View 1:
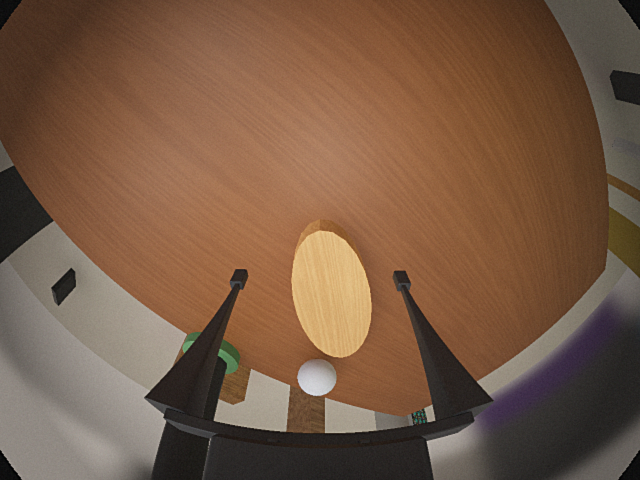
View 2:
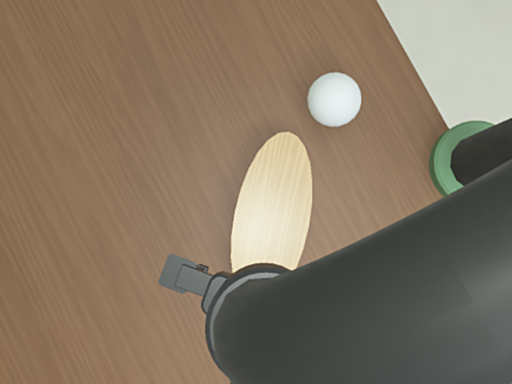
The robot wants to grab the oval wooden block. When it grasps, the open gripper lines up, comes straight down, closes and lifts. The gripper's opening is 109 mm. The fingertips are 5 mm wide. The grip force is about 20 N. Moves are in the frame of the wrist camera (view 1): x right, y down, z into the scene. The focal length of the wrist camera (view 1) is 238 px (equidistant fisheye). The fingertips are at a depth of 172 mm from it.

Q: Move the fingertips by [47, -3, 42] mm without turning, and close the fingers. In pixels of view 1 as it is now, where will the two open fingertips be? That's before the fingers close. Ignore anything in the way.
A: [311, 264] and [425, 263]

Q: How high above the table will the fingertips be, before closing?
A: 12 mm

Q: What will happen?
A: A finger hits the oval wooden block on the way in.

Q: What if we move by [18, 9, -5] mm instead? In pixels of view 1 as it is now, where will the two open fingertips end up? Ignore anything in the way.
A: [270, 287] and [417, 286]

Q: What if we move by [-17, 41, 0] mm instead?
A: [230, 322] and [369, 326]

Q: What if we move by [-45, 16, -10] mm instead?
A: [191, 293] and [334, 300]

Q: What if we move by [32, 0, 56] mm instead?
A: [296, 265] and [405, 265]

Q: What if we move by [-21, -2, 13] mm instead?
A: [228, 267] and [362, 269]

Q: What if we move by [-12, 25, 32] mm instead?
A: [246, 295] and [368, 297]

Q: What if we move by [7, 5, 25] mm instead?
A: [264, 275] and [391, 276]

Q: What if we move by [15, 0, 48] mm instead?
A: [278, 266] and [393, 266]
